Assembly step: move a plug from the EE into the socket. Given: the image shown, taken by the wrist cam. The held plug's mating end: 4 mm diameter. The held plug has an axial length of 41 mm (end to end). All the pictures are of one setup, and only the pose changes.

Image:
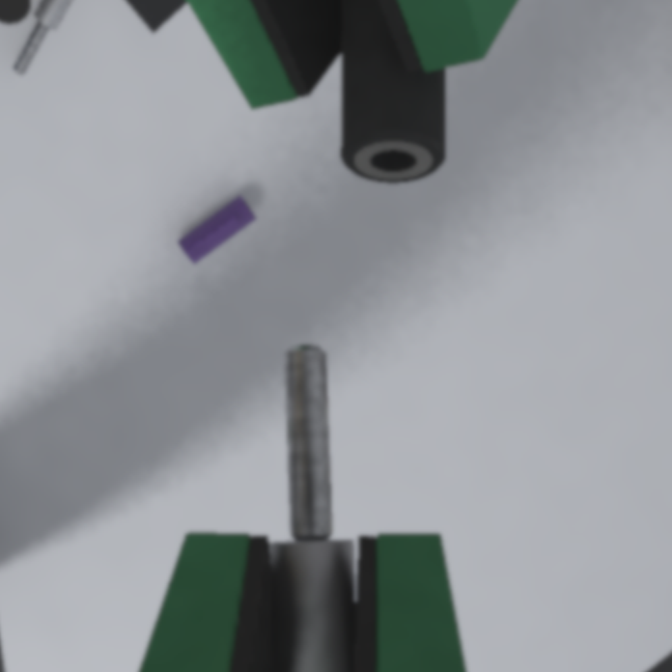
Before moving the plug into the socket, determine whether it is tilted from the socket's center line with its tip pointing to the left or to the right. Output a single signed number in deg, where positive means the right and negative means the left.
-2

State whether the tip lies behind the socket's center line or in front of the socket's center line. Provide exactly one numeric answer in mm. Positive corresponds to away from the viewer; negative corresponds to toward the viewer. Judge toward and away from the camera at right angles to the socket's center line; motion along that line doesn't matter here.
1.9
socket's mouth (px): (393, 160)

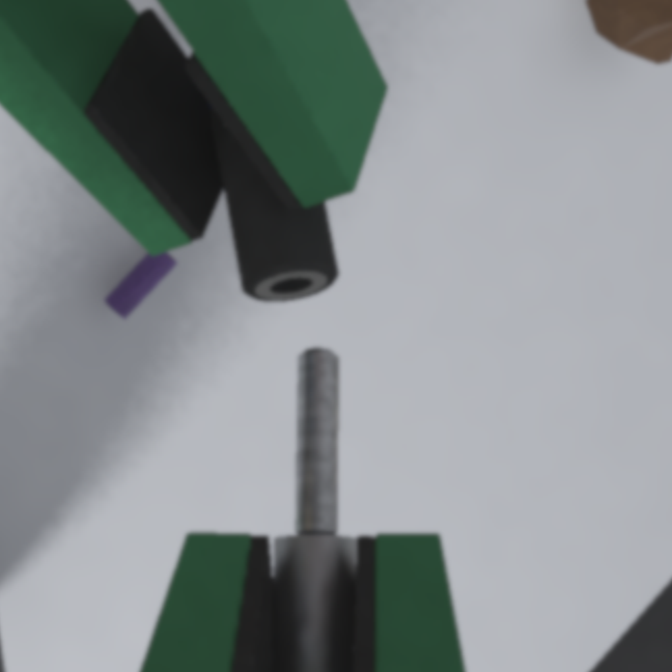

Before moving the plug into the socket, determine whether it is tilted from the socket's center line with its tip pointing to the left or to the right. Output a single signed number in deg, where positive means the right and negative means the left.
11

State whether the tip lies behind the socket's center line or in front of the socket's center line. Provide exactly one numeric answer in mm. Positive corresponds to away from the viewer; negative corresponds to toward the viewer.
-3.6
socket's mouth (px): (291, 285)

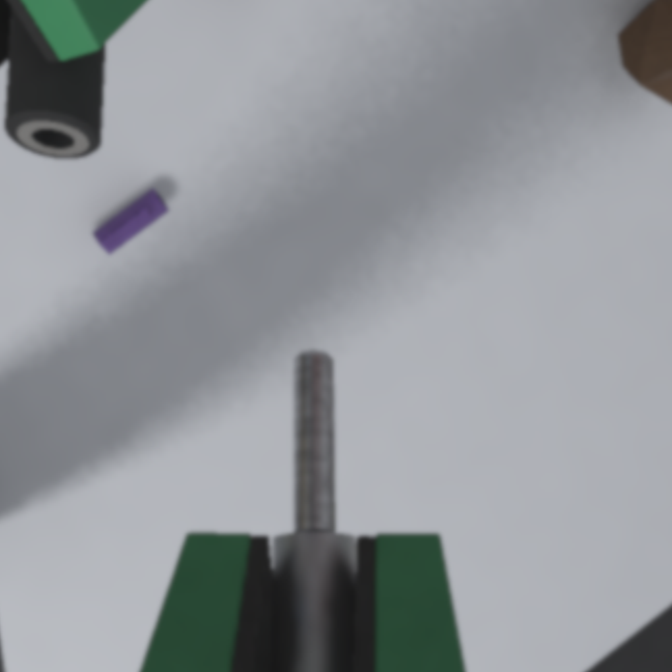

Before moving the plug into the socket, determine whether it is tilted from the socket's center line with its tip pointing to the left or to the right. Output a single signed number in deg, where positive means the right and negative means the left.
-1

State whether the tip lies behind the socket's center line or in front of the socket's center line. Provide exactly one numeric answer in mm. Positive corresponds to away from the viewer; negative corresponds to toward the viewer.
-12.9
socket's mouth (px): (53, 138)

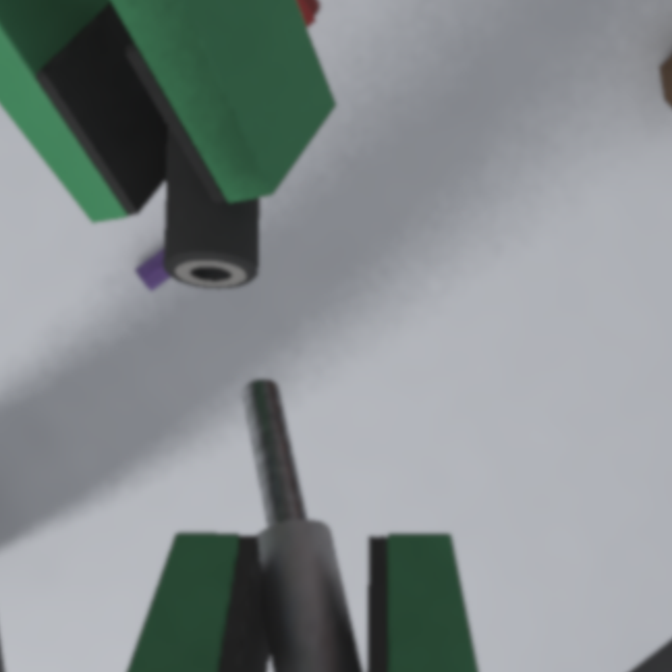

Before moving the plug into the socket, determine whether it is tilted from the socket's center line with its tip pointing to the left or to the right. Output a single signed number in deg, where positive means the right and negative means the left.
-10
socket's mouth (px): (211, 273)
